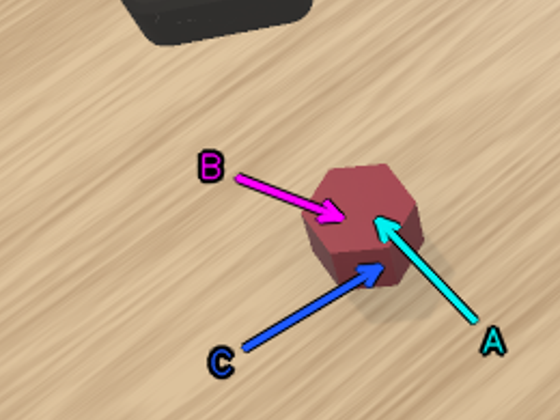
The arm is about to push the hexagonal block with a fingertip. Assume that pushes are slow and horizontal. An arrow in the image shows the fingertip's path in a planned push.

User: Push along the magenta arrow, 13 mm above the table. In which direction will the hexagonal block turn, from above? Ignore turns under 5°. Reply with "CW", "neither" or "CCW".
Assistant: neither
